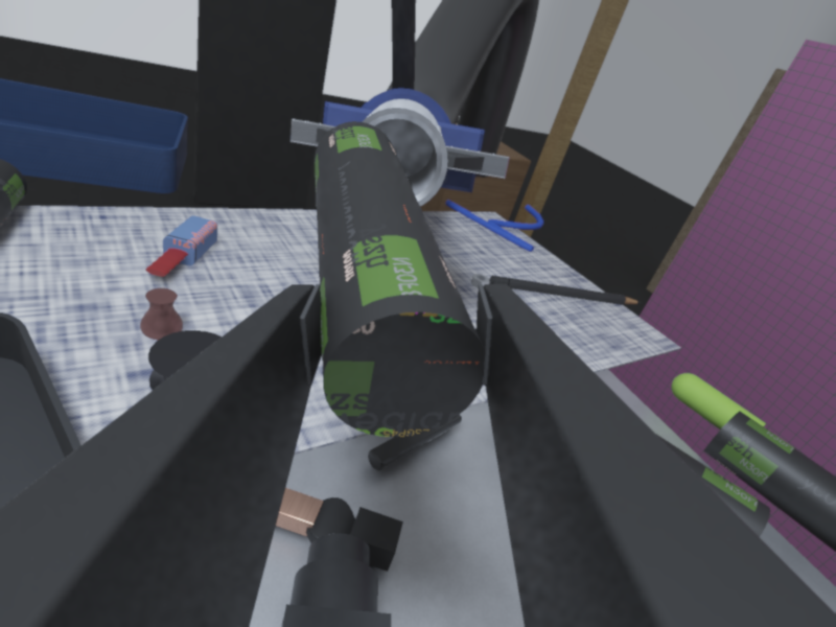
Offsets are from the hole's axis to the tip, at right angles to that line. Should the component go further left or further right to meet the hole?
right
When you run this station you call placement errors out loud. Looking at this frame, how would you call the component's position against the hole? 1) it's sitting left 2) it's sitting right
1
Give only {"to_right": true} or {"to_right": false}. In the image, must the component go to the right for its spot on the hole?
{"to_right": true}
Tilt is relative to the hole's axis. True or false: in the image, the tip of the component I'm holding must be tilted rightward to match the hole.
True
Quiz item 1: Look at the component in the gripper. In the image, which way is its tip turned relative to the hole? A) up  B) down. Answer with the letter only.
A
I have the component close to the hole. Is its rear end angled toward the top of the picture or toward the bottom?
Bottom
